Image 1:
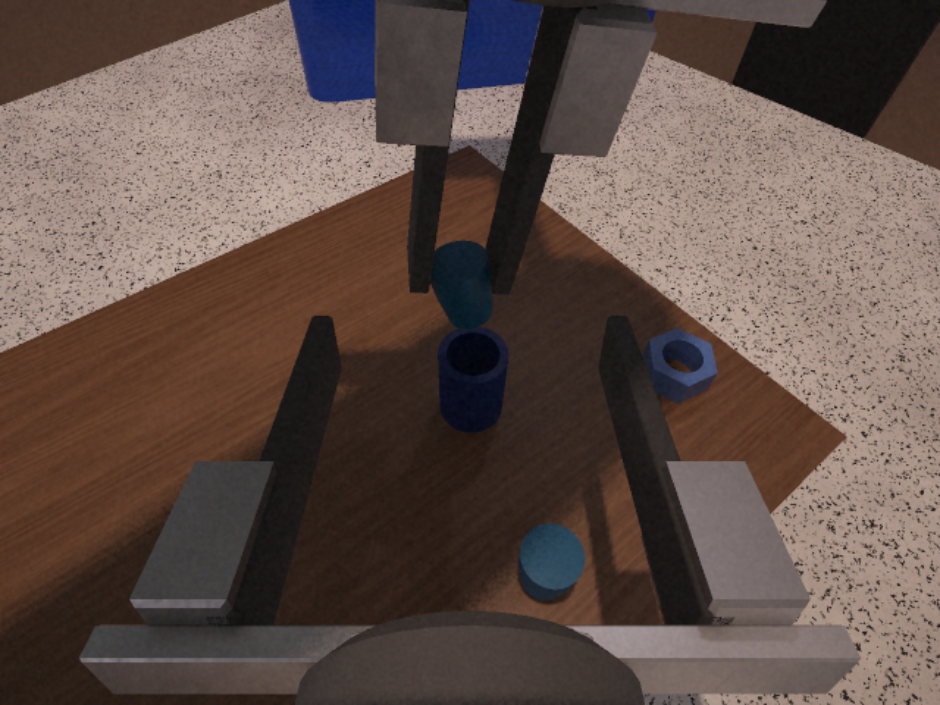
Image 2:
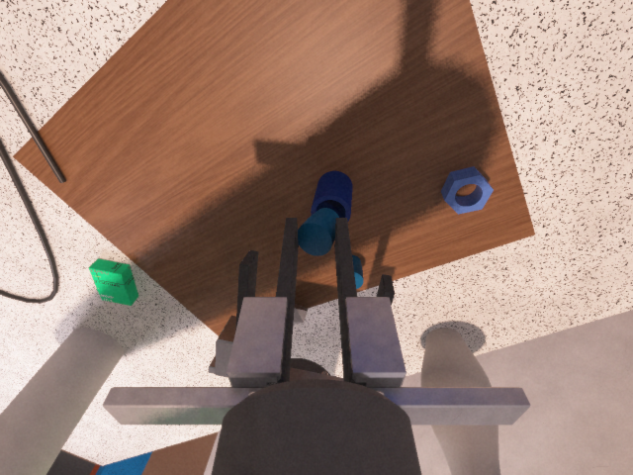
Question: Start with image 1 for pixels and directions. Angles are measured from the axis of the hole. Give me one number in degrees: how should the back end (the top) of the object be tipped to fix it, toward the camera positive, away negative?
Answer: +3°
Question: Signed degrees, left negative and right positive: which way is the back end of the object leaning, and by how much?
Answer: -13°
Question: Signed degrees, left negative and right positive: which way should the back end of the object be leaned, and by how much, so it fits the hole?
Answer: +13°
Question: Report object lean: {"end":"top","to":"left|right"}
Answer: {"end":"top","to":"left"}
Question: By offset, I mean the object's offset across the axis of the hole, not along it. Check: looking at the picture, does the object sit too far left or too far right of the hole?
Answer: Too far left
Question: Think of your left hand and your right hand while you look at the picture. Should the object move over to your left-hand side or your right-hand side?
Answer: It should move over to the right-hand side.
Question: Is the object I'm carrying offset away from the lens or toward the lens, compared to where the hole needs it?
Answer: It's offset away from the lens.
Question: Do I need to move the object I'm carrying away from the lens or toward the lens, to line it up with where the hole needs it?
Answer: I need to move it toward the lens.
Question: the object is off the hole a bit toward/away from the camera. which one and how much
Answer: away, 5.4 mm
